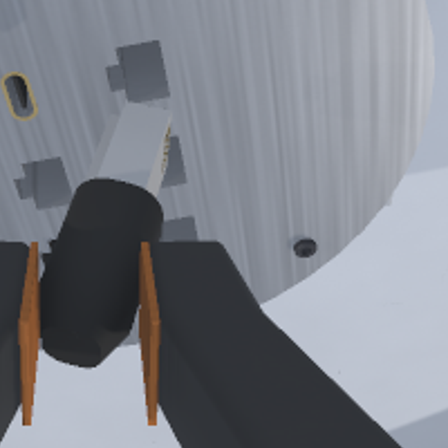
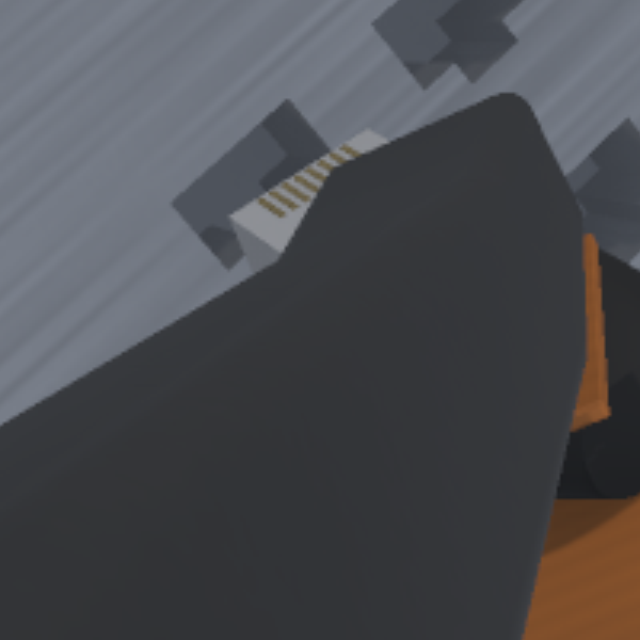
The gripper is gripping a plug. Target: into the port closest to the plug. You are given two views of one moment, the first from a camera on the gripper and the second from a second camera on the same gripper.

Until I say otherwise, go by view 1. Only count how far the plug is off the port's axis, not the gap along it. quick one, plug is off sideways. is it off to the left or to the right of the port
to the left
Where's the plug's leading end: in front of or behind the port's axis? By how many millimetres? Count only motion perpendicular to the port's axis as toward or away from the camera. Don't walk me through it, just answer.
In front, 1 mm
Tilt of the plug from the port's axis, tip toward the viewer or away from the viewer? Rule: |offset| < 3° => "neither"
neither
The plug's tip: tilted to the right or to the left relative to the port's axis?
Right
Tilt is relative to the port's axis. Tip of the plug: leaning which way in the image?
Right
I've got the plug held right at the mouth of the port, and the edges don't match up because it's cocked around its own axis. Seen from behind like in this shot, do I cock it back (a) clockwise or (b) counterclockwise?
b
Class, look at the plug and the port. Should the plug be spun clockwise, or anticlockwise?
anticlockwise
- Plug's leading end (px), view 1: (147, 132)
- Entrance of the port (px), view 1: (143, 73)
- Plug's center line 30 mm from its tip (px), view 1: (87, 301)
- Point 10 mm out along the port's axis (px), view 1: (150, 116)
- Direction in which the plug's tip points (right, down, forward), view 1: [0.29, -0.69, 0.66]
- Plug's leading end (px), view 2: (312, 209)
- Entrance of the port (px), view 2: (258, 183)
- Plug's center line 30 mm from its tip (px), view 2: (570, 375)
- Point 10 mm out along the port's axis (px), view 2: (296, 192)
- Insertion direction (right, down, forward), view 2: [-0.40, 0.02, 0.92]
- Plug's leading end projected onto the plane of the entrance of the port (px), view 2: (258, 195)
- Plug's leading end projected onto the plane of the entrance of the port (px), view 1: (138, 71)
